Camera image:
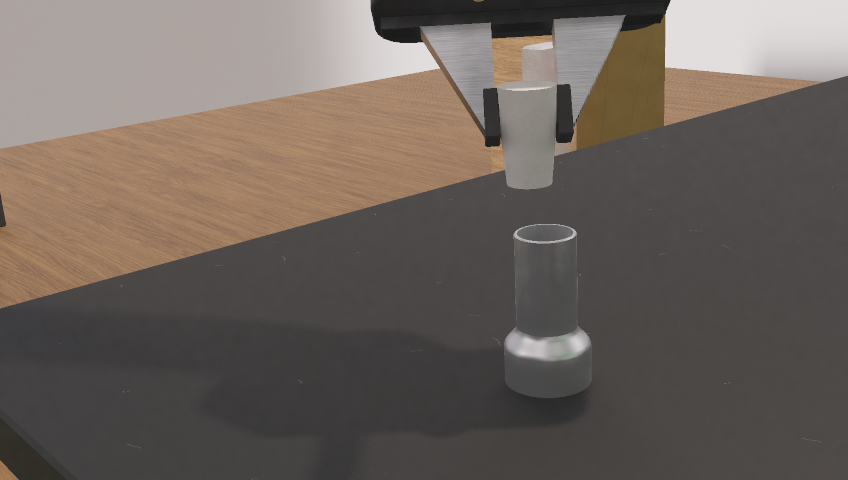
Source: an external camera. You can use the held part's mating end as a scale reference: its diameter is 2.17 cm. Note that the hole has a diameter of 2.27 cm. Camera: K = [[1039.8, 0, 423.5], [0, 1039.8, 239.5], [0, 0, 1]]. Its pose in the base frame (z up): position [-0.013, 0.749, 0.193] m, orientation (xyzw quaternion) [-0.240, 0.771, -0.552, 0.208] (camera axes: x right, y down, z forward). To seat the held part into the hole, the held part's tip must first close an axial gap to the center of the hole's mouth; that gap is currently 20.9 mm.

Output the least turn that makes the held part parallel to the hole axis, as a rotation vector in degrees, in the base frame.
[0, 0, 0]

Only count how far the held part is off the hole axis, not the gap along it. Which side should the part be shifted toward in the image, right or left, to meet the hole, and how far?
Right, 5.8 mm

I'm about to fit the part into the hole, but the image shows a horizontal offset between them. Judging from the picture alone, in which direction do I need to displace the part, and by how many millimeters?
Right, 5.8 mm.

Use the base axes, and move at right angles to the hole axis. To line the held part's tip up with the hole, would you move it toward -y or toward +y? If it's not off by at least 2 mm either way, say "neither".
-y

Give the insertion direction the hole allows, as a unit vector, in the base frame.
[0.00, 0.00, -1.00]
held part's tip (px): (529, 183)
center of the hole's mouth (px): (545, 232)
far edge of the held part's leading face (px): (529, 177)
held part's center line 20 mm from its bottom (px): (528, 134)
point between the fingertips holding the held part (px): (529, 140)
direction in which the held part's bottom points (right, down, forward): [0.06, 0.95, 0.30]
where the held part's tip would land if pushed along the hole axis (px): (530, 233)
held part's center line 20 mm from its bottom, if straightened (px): (528, 134)
